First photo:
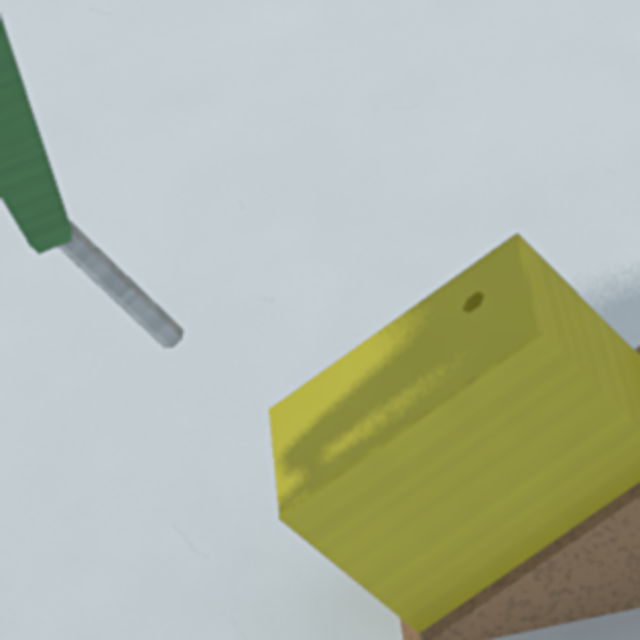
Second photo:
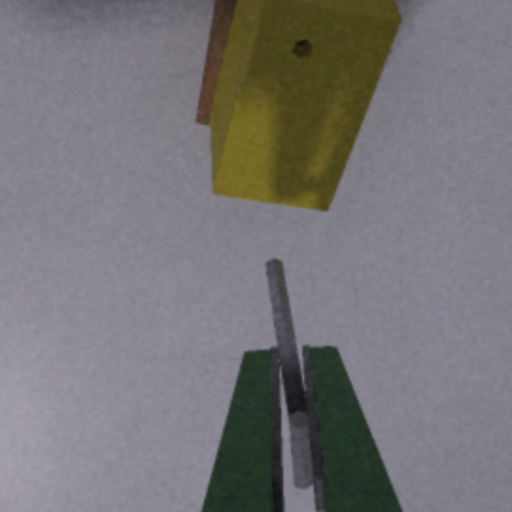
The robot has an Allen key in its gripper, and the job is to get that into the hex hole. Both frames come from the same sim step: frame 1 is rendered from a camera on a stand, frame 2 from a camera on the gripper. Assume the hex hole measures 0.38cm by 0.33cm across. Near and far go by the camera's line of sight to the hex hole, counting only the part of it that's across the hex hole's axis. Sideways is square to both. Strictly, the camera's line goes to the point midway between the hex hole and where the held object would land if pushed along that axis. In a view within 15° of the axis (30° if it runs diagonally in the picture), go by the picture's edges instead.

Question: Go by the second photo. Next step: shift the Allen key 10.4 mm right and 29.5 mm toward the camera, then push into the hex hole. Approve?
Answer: Not yet. Swing the Allen key's rear end 2° left and 3° away from the camera, pivoting on its tip. Turn it 18° clockwise, as seen from its rear end. Then make that move, and guide it straight in.
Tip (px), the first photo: (174, 339)
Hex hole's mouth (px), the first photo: (473, 302)
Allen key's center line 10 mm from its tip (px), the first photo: (122, 289)
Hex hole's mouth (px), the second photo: (302, 48)
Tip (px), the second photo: (273, 264)
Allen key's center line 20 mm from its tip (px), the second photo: (286, 342)
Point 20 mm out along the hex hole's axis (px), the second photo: (314, 113)
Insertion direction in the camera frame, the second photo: [-0.06, -0.70, 0.71]
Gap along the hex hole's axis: 21.9 mm
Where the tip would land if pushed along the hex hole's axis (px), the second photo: (265, 189)
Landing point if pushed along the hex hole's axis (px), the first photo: (290, 437)
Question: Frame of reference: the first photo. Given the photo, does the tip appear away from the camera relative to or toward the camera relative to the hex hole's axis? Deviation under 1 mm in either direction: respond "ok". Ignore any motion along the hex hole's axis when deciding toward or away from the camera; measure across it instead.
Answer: Away
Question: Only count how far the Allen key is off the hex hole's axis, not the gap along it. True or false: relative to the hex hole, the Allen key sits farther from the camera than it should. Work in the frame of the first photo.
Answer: True
